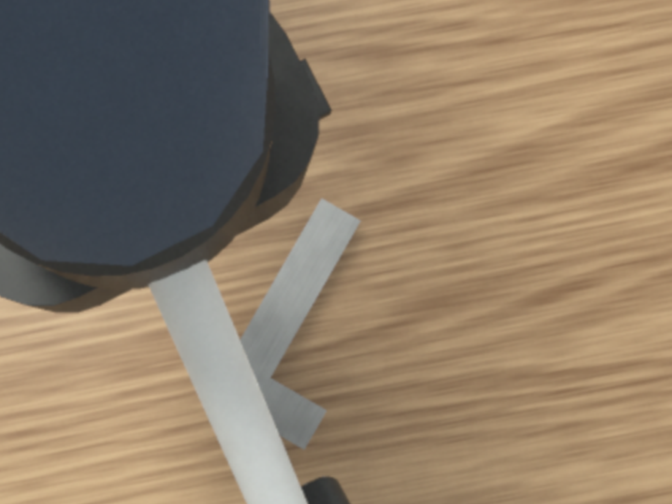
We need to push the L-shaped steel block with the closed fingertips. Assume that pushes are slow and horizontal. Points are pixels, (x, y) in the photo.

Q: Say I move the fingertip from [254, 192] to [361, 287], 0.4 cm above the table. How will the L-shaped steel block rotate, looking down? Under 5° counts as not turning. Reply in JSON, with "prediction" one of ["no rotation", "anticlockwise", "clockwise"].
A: {"prediction": "clockwise"}
